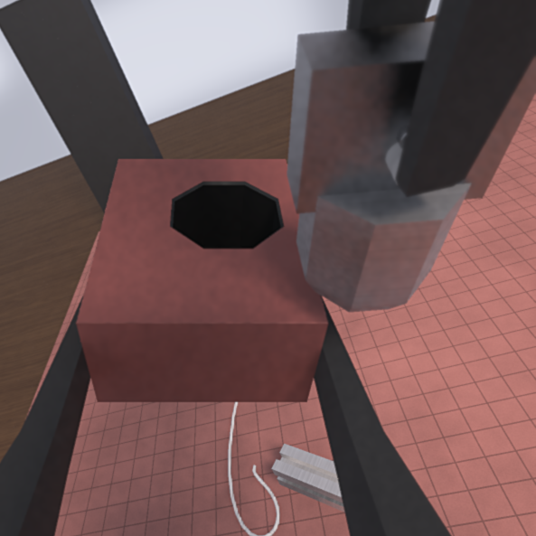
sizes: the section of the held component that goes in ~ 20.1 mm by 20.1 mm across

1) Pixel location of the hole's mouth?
[226, 212]
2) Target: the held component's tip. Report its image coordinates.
[356, 272]
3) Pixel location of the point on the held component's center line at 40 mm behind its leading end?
[417, 52]
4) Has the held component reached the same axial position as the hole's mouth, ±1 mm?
no
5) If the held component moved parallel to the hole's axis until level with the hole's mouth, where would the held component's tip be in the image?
[350, 292]
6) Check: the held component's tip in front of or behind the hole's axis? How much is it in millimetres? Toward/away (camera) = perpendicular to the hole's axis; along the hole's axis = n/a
in front, 19 mm
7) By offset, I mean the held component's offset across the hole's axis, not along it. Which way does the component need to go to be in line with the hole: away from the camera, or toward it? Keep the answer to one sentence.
It needs to go away from the camera.
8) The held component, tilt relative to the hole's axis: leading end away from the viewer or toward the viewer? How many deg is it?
away, 8.5 deg
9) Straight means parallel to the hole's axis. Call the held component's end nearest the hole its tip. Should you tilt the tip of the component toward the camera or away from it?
toward
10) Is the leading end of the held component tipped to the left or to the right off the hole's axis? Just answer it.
right
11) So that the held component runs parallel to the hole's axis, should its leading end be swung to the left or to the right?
left
